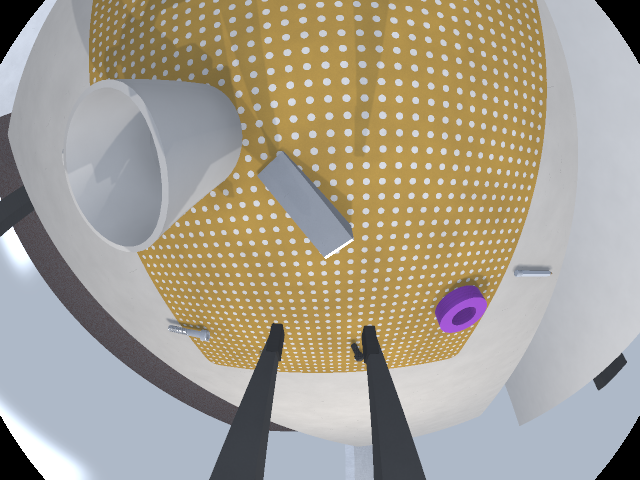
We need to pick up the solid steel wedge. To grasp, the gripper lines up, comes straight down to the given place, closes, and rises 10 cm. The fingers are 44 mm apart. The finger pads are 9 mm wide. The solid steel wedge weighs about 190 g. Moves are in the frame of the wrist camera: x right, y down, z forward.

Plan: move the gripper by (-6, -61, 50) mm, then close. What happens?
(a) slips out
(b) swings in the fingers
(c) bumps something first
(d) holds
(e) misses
c

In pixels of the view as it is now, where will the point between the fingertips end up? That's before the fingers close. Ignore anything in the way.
(314, 226)
